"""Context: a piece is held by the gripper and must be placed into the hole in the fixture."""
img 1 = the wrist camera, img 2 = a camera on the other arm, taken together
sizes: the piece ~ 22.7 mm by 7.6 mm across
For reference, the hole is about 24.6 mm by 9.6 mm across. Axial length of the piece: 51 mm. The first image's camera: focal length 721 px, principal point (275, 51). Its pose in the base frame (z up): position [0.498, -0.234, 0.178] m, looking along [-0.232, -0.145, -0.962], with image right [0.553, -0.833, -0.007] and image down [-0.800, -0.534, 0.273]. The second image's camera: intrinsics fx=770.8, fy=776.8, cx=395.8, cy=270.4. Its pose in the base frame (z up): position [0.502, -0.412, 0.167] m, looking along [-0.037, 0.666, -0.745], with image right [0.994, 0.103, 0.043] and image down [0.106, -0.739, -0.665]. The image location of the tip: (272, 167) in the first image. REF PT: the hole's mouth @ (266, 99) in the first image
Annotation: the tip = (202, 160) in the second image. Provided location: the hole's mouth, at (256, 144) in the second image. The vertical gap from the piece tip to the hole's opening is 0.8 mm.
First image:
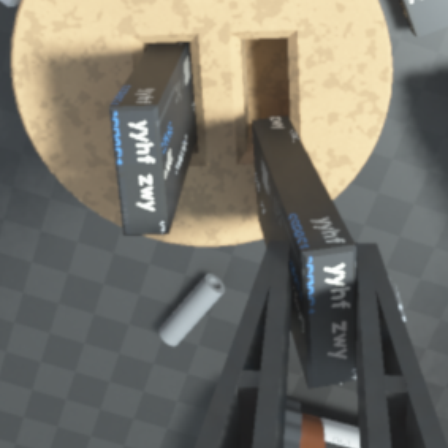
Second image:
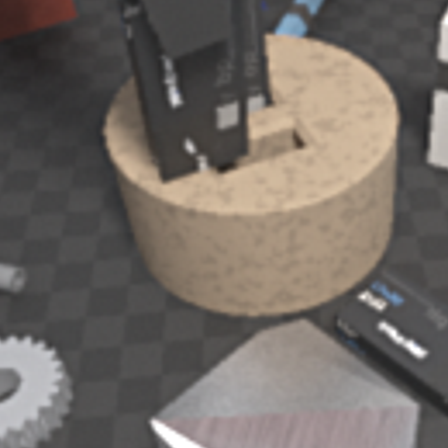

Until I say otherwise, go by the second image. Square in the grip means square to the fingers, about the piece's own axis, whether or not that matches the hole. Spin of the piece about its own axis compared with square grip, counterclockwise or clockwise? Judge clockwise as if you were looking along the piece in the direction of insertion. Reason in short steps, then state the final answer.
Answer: Across its tip, its midline runs from (160, 174) to (242, 147)
Square in the fingers, that would run from (159, 172) to (242, 148)
So it's rolled about 2° counterclockwise
Answer: Counterclockwise
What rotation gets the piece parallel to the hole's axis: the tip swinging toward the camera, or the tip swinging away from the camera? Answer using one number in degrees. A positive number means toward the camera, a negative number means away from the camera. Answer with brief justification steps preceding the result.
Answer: If it were straight, the piece would be seen about 51° from end-on
It's seen about 41° from end-on
Its tail end leans 51 - 41 = 10° toward the camera, so its tip points away from the camera
Answer: 10
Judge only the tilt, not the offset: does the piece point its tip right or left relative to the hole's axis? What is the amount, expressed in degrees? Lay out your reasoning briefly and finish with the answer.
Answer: Tip at (202, 160)
30 mm back along its center line: (189, 69)
If it were straight, that would be at (182, 54)
The difference has a component of 5.9 px right
At about 4.69 px/mm, that's 5.9 / 4.69 = 1.3 mm
Its tail end leans asin(1.3 / 30) = 2° that way, so its tip points left
Answer: Left, 2°
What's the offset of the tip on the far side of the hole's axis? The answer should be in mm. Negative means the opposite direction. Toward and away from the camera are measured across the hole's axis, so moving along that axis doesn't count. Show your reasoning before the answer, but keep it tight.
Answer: The second image: tip at (202, 160), hole at (256, 144)
The first image: tip at (272, 167), hole at (266, 99)
Let g be the gap along the axis, d the offset away from the second image's camera, and s the offset to the right in the second image
s ≈ -14.1 mm
In the second image it looks -2.7 mm out along the axis: 0.78 g + 0.63 d + 0.03 s = -2.7
In the first image it looks 2.0 mm across the axis (right is positive): -0.98 d + 0.19 s = 2.0
Solving: g = 0.9 mm, d = -4.8 mm
Answer: -4.8
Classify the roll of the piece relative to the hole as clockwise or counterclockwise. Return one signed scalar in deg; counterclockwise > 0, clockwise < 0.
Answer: 1
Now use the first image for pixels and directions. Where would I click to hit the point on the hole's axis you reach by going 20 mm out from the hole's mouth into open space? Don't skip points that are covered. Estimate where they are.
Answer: (264, 137)
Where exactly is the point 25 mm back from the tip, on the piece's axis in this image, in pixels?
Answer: (295, 227)
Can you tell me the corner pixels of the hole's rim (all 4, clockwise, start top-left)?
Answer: (239, 41), (287, 39), (292, 153), (246, 155)
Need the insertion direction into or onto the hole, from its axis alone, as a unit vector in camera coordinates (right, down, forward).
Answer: [0.01, -0.27, 0.96]
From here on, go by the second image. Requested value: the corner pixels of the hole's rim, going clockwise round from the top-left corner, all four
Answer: (204, 147), (292, 120), (308, 141), (218, 169)
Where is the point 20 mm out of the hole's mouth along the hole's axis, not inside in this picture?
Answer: (248, 77)
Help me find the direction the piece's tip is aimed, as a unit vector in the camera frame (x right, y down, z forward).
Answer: [-0.12, 0.54, 0.84]
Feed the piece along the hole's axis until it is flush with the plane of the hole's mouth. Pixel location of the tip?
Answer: (202, 162)
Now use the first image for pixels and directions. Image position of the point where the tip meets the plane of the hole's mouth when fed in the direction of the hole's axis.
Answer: (272, 165)
